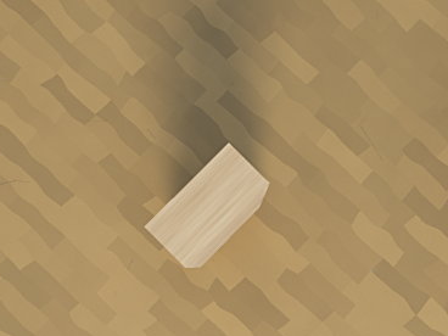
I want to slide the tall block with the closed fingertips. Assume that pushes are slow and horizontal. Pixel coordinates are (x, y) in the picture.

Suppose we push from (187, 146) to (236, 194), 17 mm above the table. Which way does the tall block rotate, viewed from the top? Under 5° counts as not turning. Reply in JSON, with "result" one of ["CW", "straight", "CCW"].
{"result": "CW"}
